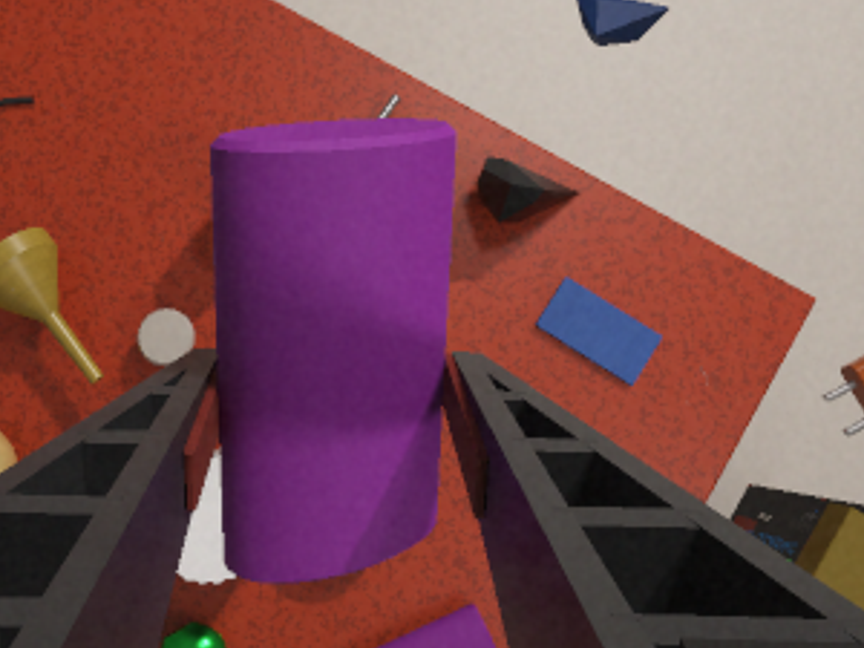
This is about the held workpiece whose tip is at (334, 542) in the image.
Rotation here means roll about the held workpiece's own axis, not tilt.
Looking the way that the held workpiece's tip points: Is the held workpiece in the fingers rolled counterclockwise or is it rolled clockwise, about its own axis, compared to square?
counterclockwise
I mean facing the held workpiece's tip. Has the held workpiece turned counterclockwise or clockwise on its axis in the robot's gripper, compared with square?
clockwise
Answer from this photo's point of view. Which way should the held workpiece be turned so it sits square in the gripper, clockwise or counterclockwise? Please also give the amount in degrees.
30 degrees clockwise
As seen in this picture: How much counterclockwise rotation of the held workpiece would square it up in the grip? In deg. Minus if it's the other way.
-30
